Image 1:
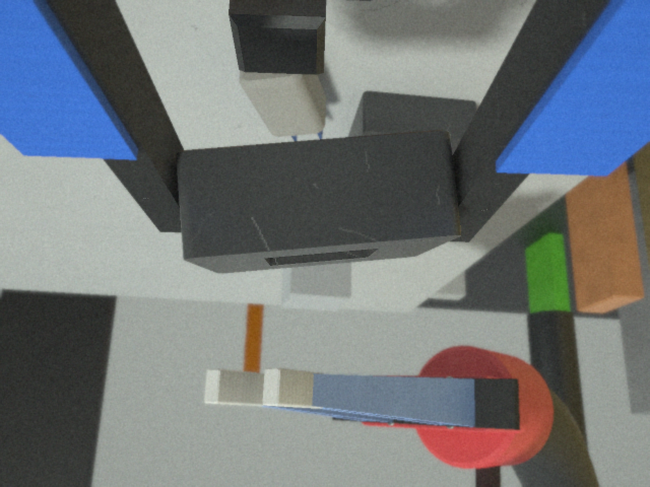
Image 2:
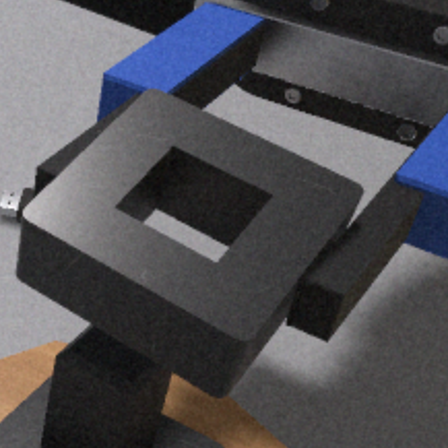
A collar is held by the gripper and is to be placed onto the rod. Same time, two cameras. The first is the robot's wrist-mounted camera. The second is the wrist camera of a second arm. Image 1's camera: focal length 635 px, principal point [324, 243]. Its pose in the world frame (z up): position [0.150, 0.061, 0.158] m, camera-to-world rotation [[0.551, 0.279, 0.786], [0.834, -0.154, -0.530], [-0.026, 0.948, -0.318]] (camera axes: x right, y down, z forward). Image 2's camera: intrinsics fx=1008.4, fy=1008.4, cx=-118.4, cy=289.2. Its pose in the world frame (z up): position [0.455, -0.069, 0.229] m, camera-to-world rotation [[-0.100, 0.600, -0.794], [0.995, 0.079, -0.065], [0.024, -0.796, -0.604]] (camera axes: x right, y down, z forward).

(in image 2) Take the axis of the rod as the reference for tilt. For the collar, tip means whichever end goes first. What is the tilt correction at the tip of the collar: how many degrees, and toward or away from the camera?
14.5° toward the camera

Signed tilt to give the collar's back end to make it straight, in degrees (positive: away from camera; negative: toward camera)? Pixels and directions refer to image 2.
+14.5°

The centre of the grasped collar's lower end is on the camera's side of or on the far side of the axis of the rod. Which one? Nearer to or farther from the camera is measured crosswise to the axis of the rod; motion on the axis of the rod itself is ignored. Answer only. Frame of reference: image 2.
Camera's side

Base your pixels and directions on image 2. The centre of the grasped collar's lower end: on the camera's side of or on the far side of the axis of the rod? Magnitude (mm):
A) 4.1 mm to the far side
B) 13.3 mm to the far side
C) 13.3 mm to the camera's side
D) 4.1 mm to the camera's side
D
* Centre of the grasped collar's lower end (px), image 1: [312, 169]
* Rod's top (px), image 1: [279, 52]
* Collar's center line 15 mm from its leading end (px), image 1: [318, 232]
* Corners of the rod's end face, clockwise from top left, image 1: [237, 26], [316, 29], [316, 74], [245, 72]
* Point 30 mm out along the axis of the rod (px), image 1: [272, 161]
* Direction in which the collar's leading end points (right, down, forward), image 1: [-0.09, -0.99, 0.10]
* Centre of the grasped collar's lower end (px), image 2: [174, 263]
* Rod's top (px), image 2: [118, 347]
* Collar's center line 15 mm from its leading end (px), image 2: [188, 219]
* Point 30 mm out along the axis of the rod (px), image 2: [139, 250]
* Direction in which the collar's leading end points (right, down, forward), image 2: [0.03, 0.62, 0.78]
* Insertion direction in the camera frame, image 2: [-0.02, 0.80, 0.60]
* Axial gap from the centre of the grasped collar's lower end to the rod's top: 31.3 mm
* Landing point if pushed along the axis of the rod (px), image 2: [149, 365]
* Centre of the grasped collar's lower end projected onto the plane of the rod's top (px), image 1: [316, 55]

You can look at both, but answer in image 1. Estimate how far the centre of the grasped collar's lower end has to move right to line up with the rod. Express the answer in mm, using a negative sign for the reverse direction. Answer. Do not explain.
-9.3

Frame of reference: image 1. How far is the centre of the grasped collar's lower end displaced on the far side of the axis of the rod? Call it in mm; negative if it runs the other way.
0.4

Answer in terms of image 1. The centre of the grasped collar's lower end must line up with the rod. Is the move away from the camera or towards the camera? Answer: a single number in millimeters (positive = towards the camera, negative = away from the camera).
0.4
